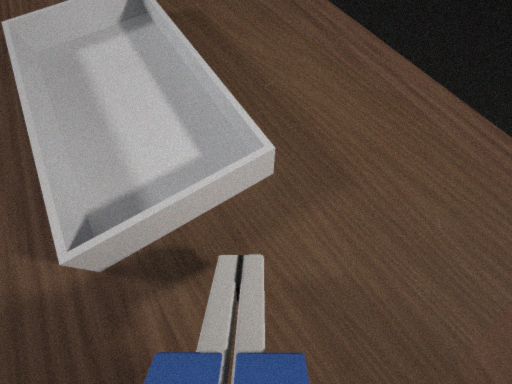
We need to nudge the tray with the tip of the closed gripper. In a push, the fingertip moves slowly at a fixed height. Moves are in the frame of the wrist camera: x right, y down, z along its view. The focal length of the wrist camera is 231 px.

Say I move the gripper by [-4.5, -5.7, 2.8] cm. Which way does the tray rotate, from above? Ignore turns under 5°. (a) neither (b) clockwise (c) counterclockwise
a
